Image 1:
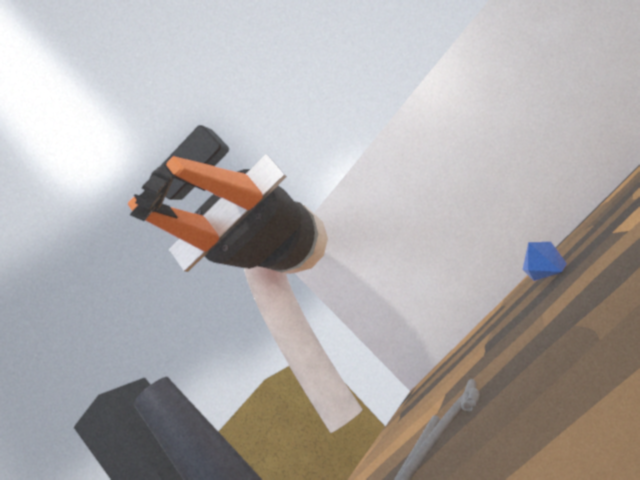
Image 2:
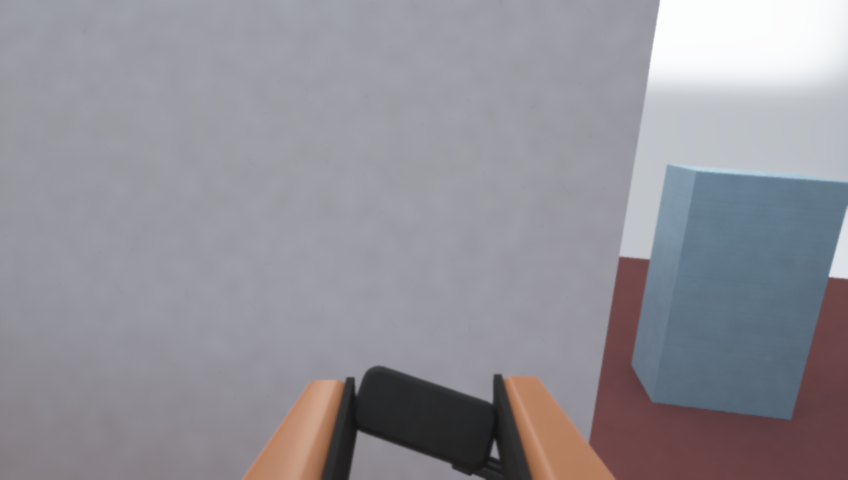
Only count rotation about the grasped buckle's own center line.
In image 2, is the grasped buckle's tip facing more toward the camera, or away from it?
away
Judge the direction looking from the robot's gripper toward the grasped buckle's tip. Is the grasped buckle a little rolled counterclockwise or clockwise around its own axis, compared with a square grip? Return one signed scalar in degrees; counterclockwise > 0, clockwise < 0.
-19
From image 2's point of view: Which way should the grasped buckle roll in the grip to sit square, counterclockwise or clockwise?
counterclockwise
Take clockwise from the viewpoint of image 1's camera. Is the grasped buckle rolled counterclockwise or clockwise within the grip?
counterclockwise
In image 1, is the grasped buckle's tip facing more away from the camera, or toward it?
toward
